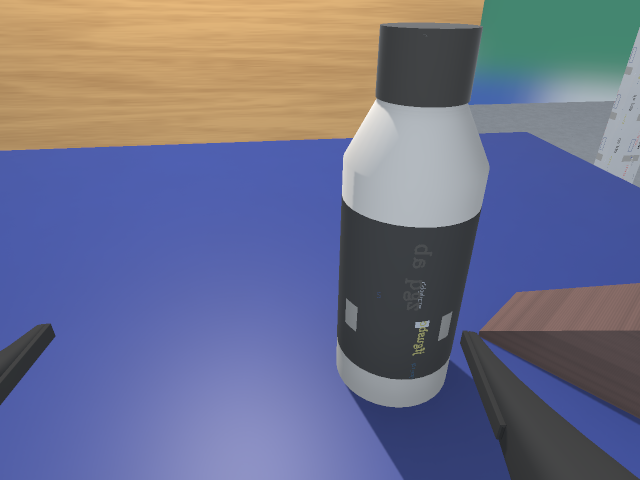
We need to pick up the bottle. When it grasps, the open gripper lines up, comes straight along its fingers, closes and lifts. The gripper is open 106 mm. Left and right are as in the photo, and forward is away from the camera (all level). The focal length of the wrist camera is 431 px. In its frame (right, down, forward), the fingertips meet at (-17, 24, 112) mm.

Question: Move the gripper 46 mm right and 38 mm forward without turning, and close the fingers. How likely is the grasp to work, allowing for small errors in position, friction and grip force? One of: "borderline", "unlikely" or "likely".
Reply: borderline

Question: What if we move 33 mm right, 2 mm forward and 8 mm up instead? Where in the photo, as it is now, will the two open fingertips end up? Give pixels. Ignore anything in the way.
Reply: (178, 301) and (593, 307)
